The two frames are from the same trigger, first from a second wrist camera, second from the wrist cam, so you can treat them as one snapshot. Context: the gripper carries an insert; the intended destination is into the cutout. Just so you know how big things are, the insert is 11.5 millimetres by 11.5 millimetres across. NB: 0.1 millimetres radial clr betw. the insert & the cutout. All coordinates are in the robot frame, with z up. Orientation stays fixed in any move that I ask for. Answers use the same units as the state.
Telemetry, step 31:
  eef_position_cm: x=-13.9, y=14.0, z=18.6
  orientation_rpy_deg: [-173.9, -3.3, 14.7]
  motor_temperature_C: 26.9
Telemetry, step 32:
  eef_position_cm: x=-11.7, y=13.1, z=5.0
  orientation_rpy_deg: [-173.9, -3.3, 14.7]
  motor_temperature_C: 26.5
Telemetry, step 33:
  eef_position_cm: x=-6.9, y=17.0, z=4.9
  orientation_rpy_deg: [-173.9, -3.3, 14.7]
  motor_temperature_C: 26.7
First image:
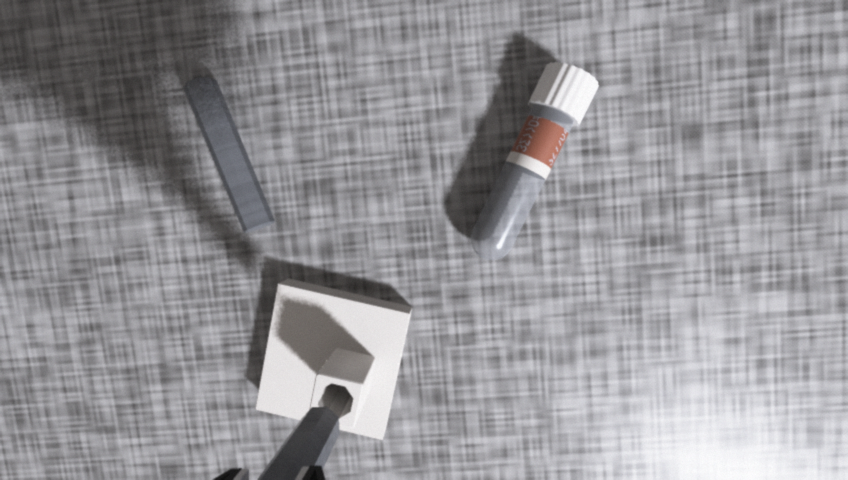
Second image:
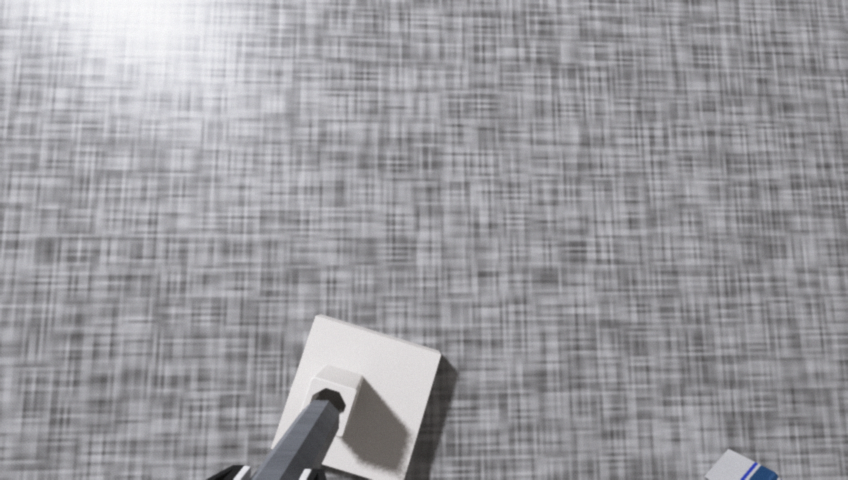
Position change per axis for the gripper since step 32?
x=4.8, y=3.9, z=-0.1
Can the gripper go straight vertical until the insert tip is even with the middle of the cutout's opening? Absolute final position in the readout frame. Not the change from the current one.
x=-6.9, y=17.0, z=3.5
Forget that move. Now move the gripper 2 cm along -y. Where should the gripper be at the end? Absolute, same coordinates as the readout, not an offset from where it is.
x=-6.9, y=15.0, z=4.9
